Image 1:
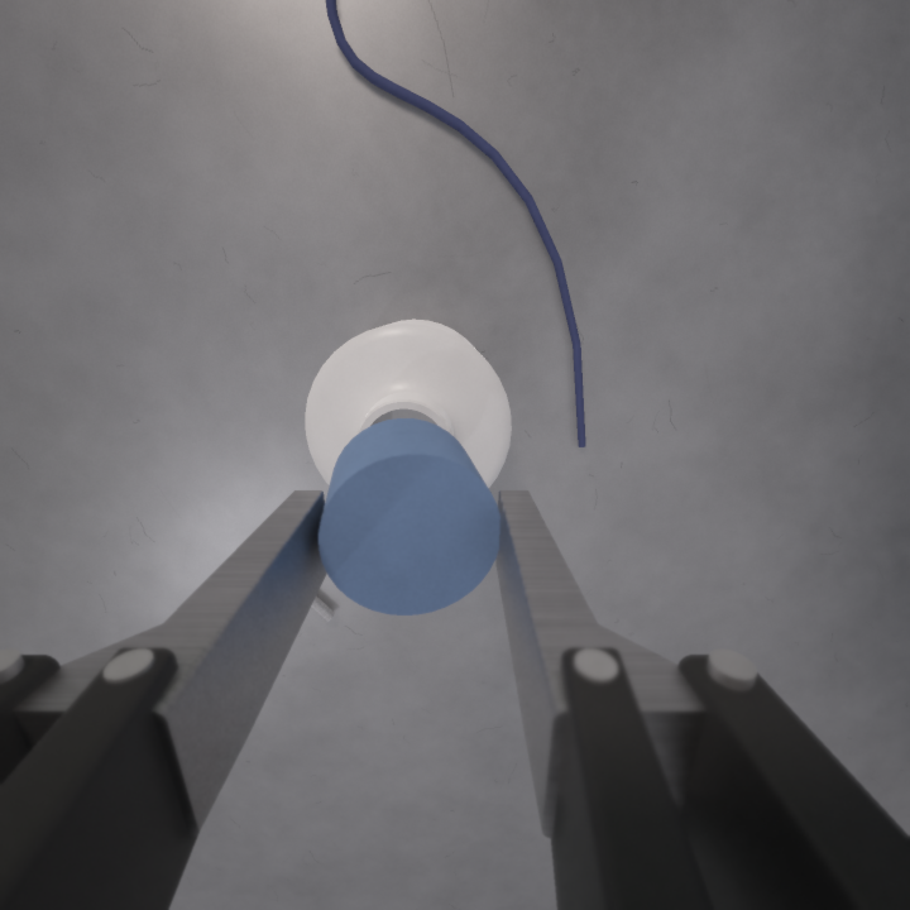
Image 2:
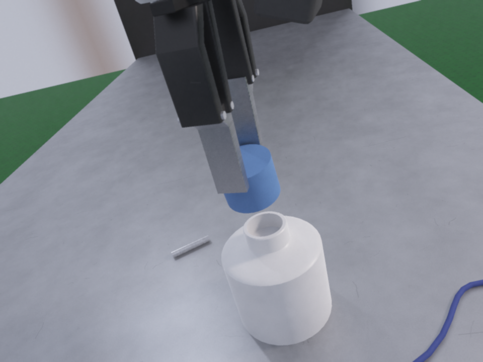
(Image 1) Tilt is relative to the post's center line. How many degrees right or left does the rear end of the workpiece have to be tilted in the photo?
8° left.
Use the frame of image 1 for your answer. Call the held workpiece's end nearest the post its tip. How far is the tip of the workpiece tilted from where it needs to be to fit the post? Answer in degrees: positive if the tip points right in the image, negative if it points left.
-8°
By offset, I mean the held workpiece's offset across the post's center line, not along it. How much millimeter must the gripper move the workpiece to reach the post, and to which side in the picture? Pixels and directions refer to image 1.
2 mm to the left
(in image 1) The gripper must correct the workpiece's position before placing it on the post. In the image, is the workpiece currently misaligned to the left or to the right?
To the right
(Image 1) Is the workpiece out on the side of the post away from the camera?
Yes
